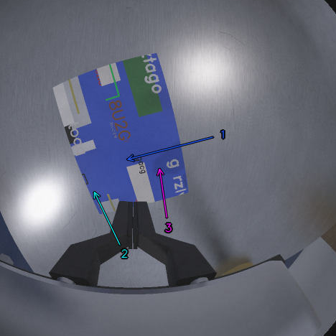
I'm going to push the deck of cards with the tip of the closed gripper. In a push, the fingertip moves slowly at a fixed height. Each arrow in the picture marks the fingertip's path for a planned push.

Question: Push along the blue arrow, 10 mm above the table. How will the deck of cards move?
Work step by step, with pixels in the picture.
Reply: The push goes from (212, 137) to (127, 159).
In the picture, it goes mostly left.
The center of mass is at (124, 137).
The push's line passes below the center of mass.
Pushing left, below the center of mass, turns it clockwise.
Answer: It slides, and turns clockwise by about 30° (seen from above).
